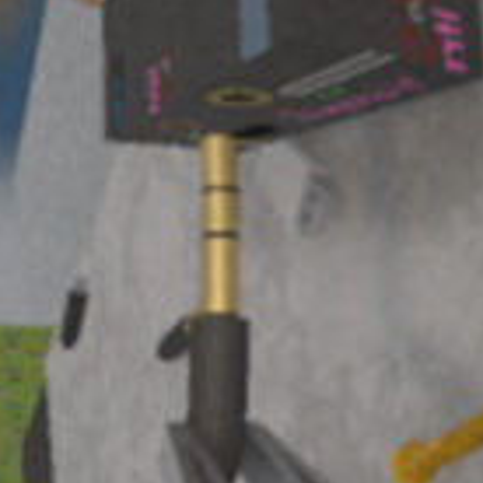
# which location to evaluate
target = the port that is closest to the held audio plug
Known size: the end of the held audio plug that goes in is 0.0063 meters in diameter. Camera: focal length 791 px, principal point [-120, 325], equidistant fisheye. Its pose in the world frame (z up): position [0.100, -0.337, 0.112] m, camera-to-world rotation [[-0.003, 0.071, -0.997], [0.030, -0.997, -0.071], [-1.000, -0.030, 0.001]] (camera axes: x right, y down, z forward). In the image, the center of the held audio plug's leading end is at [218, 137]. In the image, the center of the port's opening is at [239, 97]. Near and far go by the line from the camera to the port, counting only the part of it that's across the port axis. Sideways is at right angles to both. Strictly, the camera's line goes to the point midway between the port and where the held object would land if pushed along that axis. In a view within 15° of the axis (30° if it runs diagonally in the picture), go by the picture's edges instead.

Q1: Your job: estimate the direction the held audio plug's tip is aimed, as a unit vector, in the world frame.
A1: [-0.15, 0.99, -0.03]

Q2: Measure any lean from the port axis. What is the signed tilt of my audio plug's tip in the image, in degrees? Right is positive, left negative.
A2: -2.0°

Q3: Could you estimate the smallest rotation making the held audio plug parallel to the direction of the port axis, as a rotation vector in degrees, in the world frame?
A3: [2, 0, -9]

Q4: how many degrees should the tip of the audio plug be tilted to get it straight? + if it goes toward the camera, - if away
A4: +8.8°

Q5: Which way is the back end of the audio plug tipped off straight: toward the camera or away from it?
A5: The back end is tipped toward the camera.

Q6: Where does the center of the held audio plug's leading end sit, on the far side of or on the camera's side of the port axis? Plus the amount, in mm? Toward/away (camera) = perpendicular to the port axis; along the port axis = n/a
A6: Hard to tell from this view: somewhere between 8 mm to the camera's side and 3 mm to the far side. I'd look again from closer, or from another side.

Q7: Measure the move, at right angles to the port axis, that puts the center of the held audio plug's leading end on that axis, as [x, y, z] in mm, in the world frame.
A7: [-0.4, 0.0, -4.2]

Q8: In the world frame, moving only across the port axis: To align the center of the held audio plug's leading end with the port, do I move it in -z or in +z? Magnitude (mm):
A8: 4 mm -z

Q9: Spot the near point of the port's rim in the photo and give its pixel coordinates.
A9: [239, 93]

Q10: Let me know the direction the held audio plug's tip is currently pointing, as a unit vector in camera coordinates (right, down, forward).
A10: [0.06, -0.99, 0.08]

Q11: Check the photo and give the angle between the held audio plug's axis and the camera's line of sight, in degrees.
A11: 71.0

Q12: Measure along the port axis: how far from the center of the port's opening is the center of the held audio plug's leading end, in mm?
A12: 7 mm

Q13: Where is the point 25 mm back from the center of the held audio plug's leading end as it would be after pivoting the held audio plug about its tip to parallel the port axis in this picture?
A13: [215, 289]

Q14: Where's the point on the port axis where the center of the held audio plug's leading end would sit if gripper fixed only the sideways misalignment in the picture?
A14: [239, 140]
